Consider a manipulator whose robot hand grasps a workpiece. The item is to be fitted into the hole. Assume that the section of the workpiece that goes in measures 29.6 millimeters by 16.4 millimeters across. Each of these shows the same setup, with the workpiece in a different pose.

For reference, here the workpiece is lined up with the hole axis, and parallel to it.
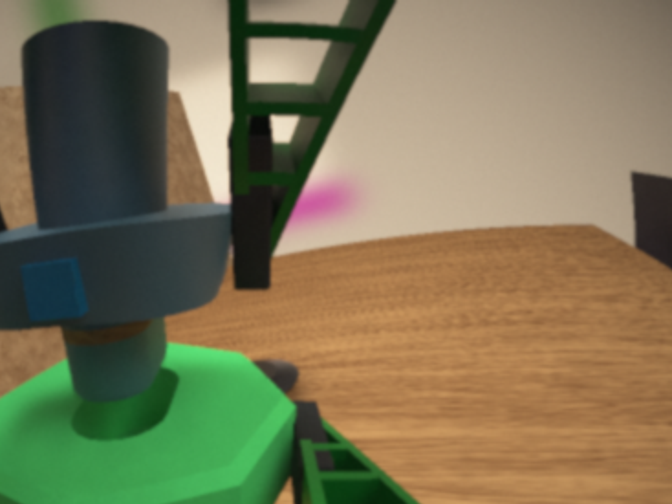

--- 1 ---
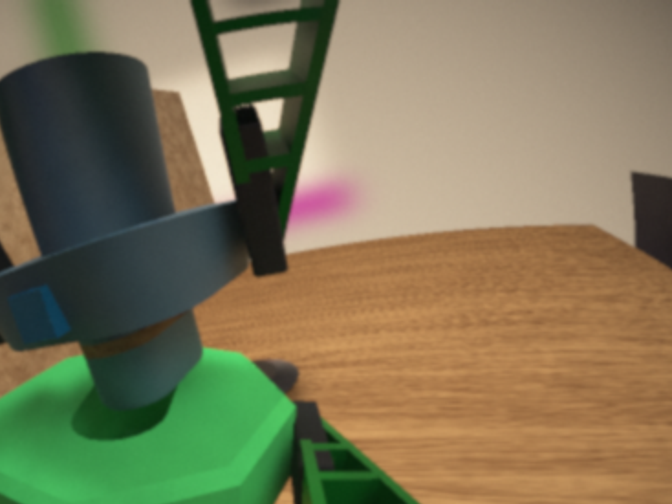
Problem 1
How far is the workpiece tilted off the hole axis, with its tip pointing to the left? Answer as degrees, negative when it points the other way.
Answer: -10
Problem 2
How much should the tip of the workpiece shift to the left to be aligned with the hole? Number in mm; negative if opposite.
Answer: +6.6
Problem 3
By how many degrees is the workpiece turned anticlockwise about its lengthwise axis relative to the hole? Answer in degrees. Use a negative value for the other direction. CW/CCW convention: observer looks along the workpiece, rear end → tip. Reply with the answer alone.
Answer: -17
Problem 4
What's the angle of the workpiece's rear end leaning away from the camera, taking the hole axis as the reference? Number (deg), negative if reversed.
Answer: +4
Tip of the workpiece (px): [155, 376]
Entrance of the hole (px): [127, 397]

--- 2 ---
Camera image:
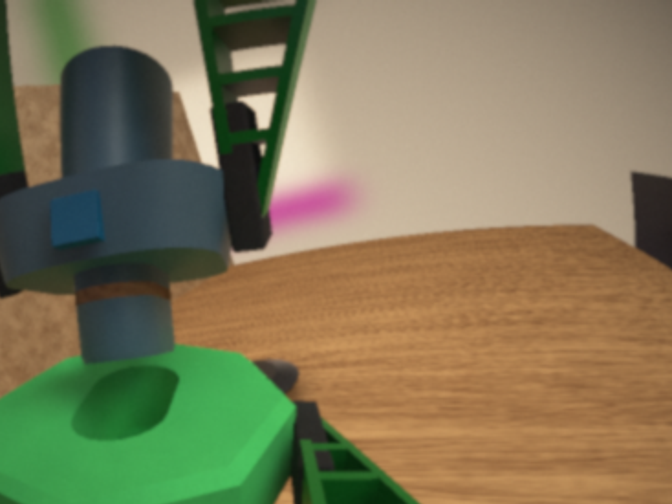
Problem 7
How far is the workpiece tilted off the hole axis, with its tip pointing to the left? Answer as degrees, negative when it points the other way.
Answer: +2
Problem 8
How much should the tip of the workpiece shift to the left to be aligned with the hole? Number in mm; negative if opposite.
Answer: +2.2
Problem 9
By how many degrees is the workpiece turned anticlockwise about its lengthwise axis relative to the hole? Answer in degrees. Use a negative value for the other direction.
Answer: +1
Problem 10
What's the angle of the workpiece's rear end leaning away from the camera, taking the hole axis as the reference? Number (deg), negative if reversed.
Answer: +20
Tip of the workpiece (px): [132, 356]
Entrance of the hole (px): [127, 397]

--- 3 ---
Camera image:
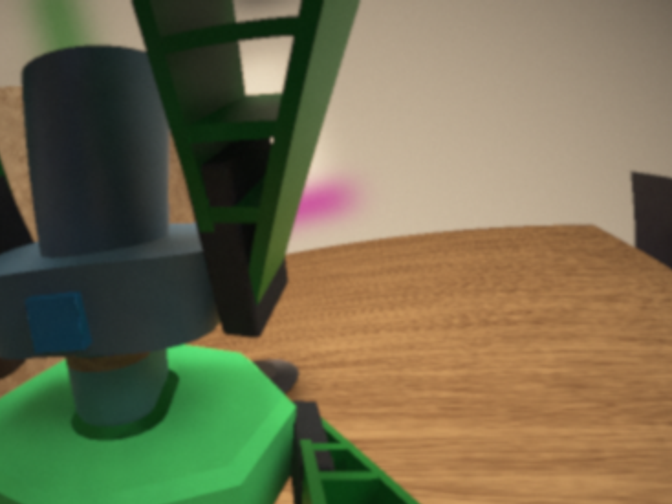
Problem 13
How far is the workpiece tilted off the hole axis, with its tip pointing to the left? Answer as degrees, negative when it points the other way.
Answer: 0
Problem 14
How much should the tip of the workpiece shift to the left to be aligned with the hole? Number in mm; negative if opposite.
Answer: -0.2
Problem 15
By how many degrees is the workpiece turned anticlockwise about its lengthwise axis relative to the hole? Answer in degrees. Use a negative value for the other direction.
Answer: 0
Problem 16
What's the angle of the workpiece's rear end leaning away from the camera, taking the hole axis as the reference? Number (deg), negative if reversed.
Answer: 0
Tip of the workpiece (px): [125, 391]
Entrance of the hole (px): [127, 397]

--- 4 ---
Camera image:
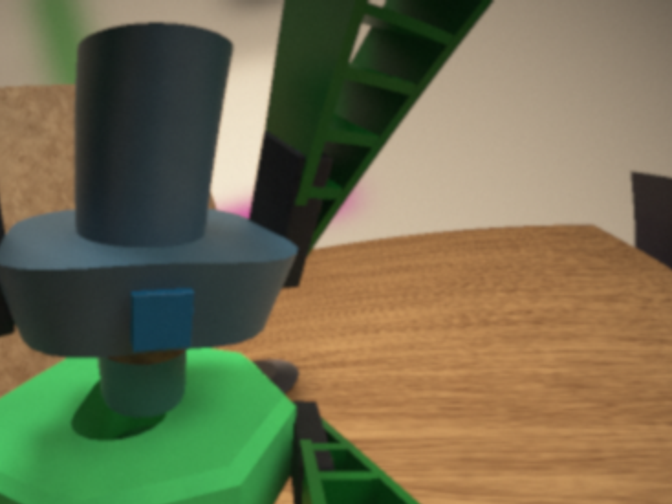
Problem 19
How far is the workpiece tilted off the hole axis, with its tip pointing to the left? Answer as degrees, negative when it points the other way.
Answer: +5
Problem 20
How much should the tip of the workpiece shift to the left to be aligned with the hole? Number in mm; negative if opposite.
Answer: +2.9
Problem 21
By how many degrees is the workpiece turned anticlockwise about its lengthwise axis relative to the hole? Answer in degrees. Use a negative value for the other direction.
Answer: +22
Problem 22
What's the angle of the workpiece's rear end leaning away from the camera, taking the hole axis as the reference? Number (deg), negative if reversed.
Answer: -7
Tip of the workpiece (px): [138, 378]
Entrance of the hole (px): [127, 397]

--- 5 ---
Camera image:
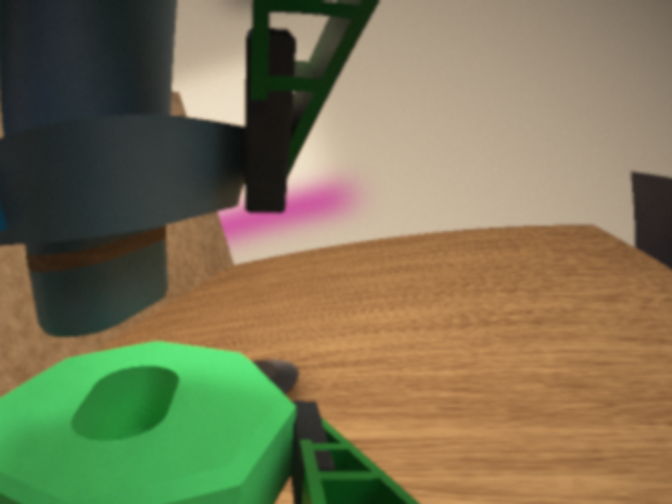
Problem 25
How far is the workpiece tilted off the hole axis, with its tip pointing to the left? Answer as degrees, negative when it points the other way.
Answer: 0
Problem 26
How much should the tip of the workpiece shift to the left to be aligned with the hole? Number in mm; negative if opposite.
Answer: -1.4
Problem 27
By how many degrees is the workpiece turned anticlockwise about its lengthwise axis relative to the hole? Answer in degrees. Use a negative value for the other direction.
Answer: -21
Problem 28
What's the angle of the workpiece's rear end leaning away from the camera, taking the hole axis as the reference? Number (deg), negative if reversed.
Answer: -3
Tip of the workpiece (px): [107, 308]
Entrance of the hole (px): [127, 397]

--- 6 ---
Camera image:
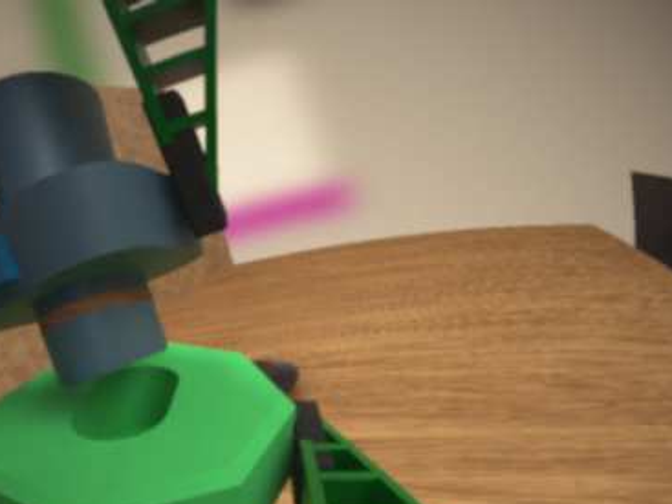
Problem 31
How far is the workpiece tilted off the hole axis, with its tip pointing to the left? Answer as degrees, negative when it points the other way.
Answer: -11
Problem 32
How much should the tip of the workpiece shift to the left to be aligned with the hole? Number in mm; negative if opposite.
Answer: -0.9
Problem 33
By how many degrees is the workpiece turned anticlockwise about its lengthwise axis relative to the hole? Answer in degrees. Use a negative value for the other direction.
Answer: -14
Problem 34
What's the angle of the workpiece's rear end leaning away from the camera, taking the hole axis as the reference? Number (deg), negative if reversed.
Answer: +22
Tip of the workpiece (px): [118, 367]
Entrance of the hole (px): [127, 397]

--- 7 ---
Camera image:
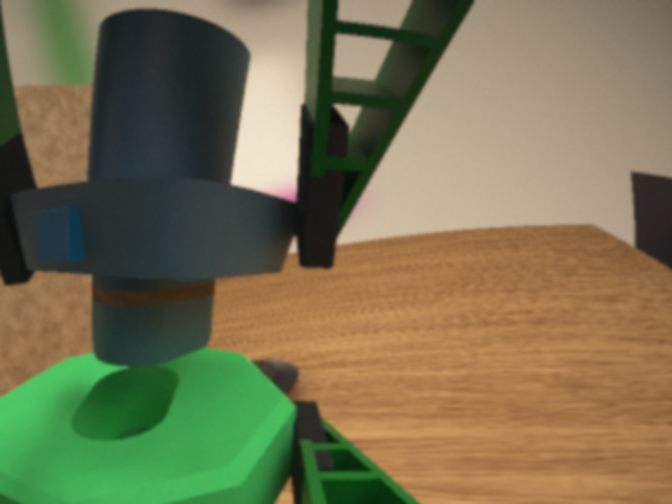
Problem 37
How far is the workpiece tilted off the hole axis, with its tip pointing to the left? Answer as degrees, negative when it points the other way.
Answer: +7
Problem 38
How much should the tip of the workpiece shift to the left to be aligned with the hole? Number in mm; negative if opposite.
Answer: +7.1
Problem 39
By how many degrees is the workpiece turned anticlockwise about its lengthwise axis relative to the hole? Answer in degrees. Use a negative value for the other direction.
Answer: -26
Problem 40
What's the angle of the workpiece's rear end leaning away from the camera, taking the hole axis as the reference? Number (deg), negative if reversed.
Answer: +5
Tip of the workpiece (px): [154, 348]
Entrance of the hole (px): [127, 397]
